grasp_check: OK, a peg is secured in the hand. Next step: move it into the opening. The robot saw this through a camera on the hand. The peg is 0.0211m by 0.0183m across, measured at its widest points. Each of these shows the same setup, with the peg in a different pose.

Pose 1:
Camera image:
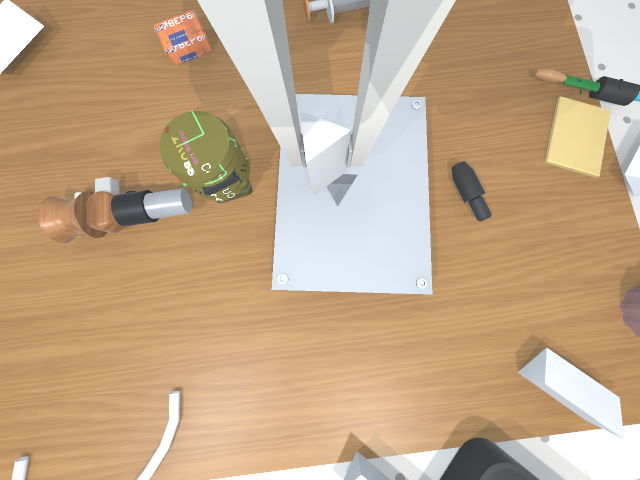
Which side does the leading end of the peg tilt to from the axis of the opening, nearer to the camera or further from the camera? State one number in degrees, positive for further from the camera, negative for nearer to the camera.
2
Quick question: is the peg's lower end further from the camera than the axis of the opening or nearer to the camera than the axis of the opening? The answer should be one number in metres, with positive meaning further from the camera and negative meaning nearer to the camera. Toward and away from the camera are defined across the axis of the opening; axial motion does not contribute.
0.0007
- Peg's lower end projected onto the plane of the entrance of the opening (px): x=323, y=183

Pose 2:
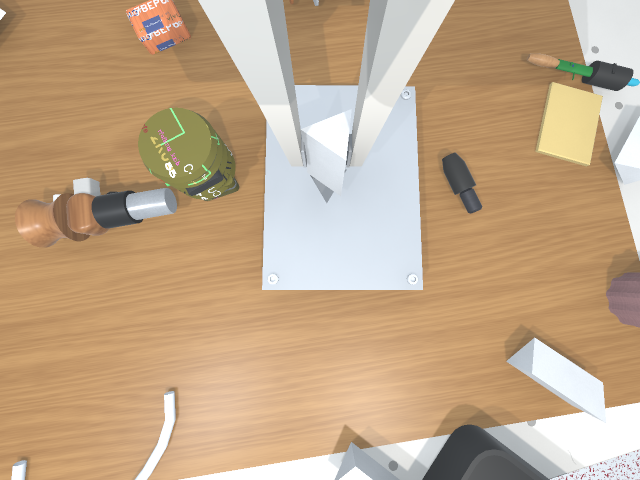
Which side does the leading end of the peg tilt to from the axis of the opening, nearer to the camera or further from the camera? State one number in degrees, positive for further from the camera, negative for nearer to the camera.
-3
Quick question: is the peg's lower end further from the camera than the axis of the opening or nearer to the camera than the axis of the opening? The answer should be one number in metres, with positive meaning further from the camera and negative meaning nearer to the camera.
0.0004
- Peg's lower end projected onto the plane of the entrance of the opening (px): x=330, y=180

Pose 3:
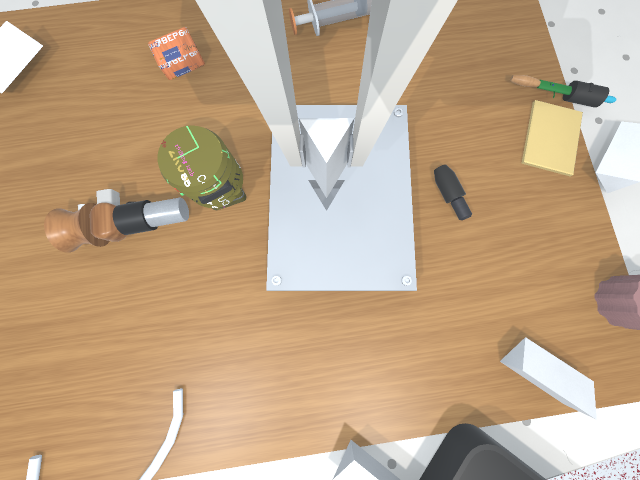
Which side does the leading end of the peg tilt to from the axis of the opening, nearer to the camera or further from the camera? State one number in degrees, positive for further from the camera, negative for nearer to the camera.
0
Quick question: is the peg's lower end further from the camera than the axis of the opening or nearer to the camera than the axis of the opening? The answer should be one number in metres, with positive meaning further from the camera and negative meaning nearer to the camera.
0.0000
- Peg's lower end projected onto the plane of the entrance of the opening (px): x=326, y=190

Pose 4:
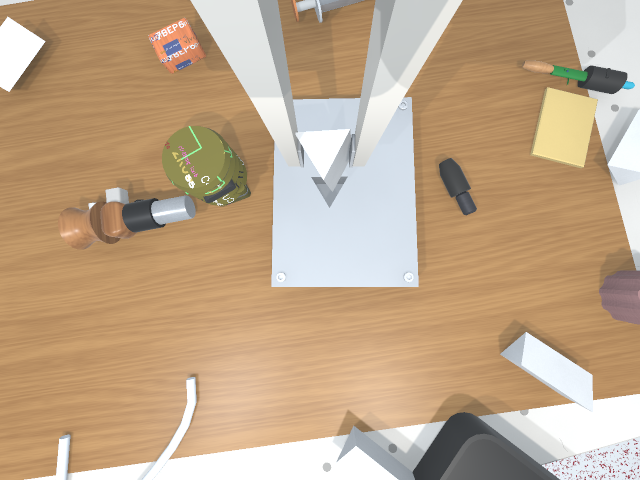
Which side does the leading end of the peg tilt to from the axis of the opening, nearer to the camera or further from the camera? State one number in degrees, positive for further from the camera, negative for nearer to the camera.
9
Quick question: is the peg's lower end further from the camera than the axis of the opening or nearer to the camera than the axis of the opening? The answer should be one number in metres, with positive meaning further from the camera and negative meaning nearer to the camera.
0.0032
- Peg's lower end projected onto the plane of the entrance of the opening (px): x=332, y=181

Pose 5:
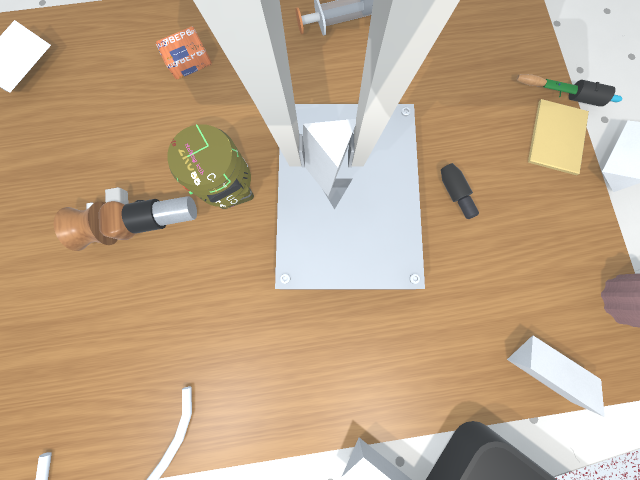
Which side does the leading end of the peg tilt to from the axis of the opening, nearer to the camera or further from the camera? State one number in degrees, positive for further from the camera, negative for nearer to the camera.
3
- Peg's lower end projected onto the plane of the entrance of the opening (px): x=325, y=188

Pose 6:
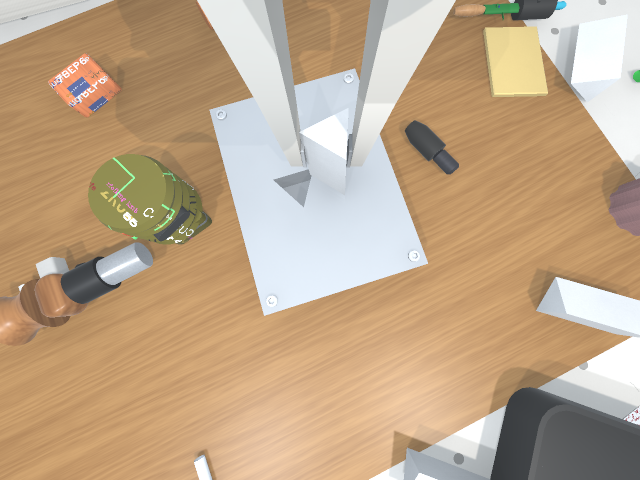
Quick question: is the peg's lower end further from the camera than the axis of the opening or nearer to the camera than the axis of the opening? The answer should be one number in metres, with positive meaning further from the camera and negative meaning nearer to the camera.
0.0022
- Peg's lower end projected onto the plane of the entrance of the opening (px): x=333, y=176

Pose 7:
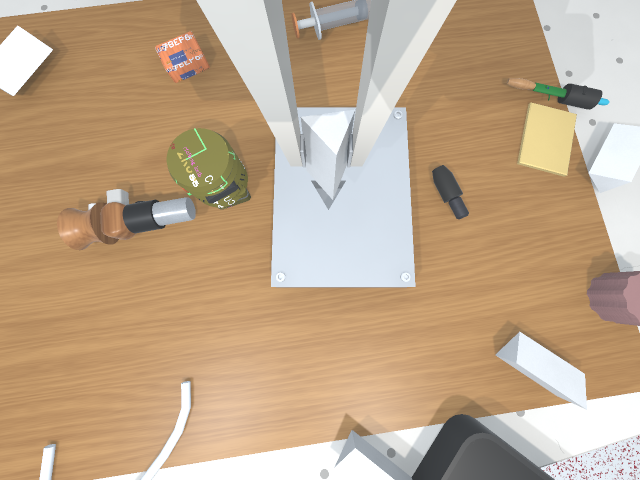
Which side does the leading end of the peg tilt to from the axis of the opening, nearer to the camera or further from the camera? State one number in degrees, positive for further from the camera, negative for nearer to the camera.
-6
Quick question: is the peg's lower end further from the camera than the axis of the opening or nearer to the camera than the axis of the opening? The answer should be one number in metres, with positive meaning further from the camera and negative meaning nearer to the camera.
-0.0037
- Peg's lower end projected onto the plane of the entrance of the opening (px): x=328, y=195

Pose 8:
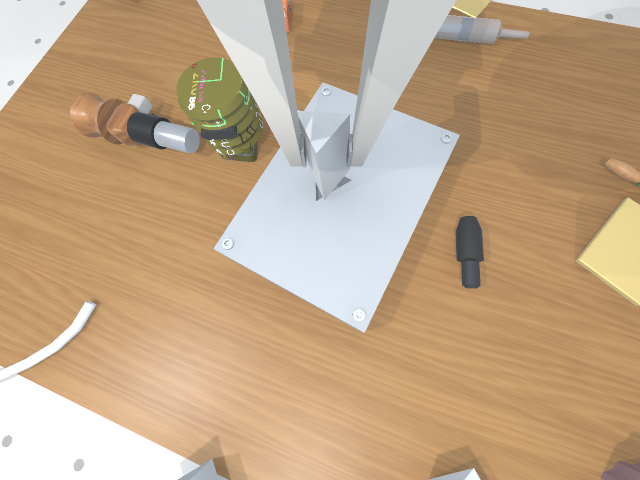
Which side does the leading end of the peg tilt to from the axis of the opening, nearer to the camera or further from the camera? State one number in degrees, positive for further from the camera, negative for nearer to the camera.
0
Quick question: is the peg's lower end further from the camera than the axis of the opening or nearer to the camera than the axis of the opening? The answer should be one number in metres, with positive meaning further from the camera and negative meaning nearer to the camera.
0.0000
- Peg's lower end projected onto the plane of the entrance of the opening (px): x=327, y=181
